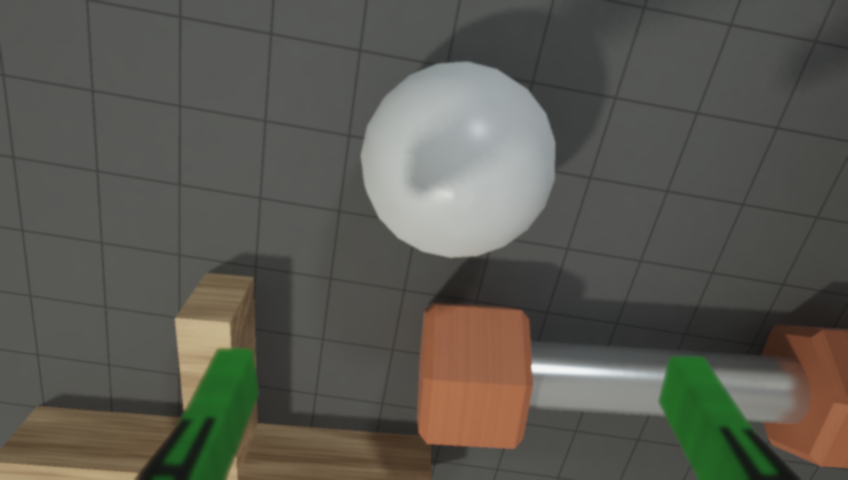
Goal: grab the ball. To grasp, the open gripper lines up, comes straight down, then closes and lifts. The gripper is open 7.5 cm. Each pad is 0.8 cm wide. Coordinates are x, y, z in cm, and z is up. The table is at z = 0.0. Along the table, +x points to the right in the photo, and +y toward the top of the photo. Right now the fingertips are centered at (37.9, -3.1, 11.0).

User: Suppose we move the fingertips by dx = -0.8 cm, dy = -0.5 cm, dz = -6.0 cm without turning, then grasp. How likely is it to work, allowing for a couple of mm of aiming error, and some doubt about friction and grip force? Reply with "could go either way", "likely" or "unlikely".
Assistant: unlikely

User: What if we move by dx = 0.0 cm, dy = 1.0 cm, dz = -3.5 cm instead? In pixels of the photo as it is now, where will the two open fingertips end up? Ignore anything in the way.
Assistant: (289, 240) and (616, 247)

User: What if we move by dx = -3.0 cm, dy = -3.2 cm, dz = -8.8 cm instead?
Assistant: (244, 283) and (464, 287)

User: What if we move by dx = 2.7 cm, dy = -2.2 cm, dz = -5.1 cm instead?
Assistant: (411, 318) and (681, 323)

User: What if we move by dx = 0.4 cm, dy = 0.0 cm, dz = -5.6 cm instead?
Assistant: (322, 240) and (602, 246)
